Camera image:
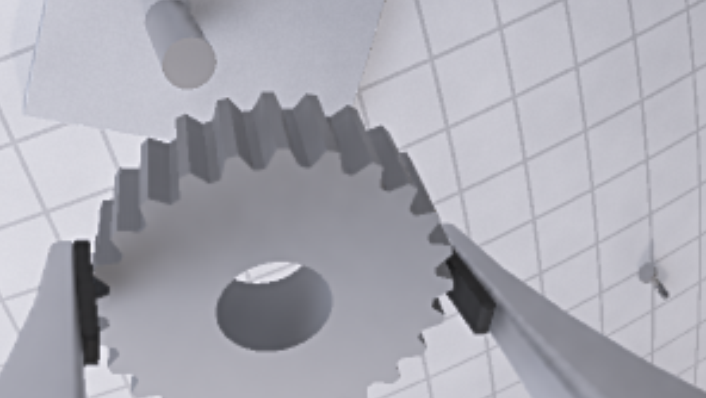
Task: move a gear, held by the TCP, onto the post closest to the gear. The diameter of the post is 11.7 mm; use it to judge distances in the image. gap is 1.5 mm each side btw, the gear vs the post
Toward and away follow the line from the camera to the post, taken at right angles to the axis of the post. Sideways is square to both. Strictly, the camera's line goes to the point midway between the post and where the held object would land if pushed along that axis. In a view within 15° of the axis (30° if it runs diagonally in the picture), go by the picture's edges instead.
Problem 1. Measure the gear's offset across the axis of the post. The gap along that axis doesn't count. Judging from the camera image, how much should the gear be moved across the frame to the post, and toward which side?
2 mm toward the right
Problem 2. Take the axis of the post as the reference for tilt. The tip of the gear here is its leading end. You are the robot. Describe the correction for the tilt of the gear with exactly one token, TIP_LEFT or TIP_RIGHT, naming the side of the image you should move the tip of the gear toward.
TIP_LEFT
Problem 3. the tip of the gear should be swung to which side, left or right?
left
